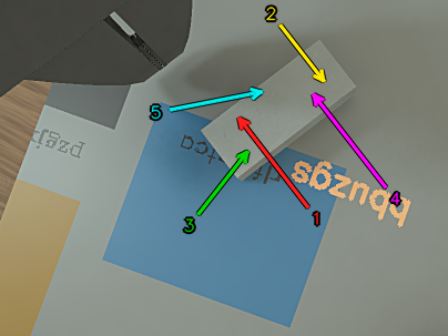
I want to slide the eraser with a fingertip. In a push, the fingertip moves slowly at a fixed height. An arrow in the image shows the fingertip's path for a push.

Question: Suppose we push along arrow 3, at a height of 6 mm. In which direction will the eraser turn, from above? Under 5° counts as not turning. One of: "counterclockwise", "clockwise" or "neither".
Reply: neither
